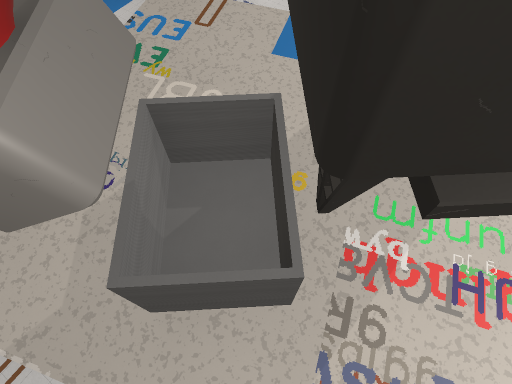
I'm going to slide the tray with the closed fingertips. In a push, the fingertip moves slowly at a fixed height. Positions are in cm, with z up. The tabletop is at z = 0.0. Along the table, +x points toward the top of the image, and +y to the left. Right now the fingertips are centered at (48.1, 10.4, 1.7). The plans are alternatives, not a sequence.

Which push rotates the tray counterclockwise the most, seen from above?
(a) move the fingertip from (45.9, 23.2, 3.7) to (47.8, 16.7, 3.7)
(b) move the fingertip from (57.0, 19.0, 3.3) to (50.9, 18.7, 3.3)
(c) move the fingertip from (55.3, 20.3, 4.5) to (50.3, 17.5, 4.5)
(b)
